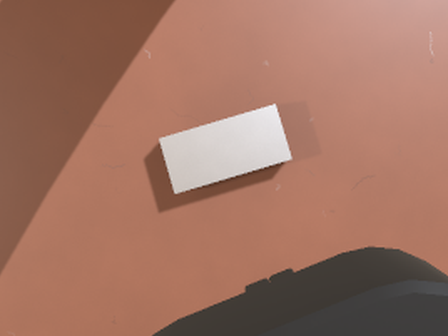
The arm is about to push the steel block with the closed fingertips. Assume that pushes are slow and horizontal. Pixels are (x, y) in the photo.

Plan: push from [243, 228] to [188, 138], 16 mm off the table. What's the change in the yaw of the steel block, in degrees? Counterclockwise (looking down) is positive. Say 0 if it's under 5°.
-45
